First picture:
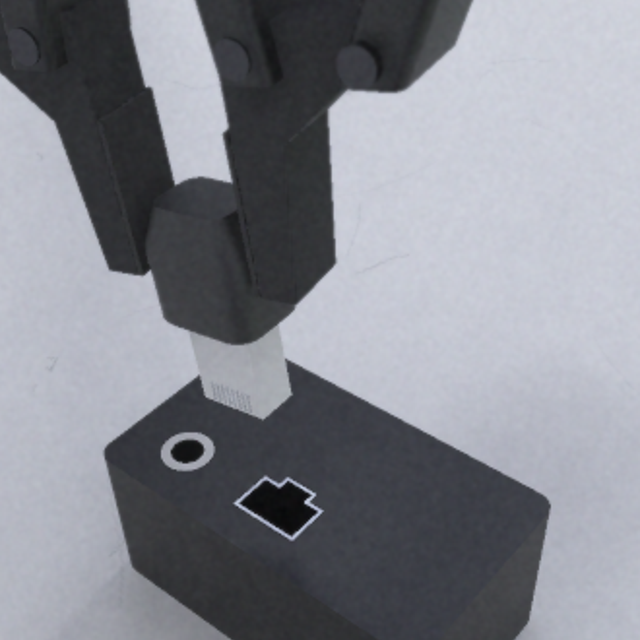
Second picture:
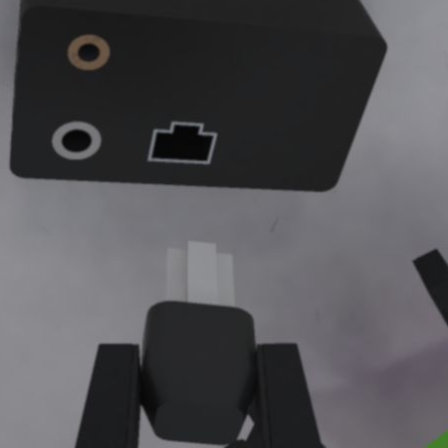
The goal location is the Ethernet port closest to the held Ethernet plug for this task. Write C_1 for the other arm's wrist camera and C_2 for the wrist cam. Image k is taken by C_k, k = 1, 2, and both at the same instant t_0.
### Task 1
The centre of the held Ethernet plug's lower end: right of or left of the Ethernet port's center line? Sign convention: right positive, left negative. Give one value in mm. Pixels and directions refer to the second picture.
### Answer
-1.6
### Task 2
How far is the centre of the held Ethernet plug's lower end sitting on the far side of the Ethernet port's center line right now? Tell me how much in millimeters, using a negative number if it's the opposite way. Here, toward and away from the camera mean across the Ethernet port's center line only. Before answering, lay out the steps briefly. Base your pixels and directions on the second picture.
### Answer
The second picture: leading end at (197, 263), Ethernet port at (182, 146)
The first picture: leading end at (248, 397), Ethernet port at (278, 507)
Let g be the gap along the axis, d the offset away from the second picture's camera, and s the offset to the right in the second picture
s ≈ -1.6 mm
In the second picture it looks 21.2 mm out along the axis: 0.65 g + 0.76 d + 0.01 s = 21.2
In the first picture it looks 16.8 mm out along the axis: 0.66 g - 0.68 d - 0.33 s = 16.8
Solving: g = 28.4 mm, d = 3.6 mm
Answer: 3.6
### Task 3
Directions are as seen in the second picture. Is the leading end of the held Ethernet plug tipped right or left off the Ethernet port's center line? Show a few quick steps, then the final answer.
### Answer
Leading end at (197, 263)
30 mm back along its center line: (198, 407)
If it were straight, that would be at (226, 410)
The difference has a component of 26.6 px left
At about 6.6 px/mm, that's 26.6 / 6.6 = 4.0 mm
Its back end leans asin(4.0 / 30) = 8° that way, so its leading end points right
Answer: right
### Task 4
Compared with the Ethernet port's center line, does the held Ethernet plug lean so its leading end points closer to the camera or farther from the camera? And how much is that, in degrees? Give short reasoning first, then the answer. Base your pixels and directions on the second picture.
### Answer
If it were straight, the held Ethernet plug would be seen about 48° from end-on
It's seen about 45° from end-on
Its back end leans 48 - 45 = 3° closer to the camera, so its leading end points farther from the camera
Answer: 3° farther
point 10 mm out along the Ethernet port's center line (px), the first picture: (274, 467)
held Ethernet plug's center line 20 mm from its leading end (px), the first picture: (223, 282)
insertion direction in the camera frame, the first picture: [0.04, 0.71, 0.70]
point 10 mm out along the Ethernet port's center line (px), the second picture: (189, 179)
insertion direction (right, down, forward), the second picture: [-0.14, -0.58, 0.80]
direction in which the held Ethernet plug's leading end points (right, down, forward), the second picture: [0.00, -0.55, 0.84]
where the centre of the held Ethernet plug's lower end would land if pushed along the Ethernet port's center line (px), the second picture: (177, 161)
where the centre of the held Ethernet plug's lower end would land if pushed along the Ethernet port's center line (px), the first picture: (261, 520)
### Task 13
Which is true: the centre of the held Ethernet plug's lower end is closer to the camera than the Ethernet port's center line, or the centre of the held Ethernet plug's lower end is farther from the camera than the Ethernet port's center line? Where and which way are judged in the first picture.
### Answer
closer
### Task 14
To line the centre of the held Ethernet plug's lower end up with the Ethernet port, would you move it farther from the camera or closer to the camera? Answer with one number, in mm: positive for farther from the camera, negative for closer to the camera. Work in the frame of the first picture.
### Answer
2.6
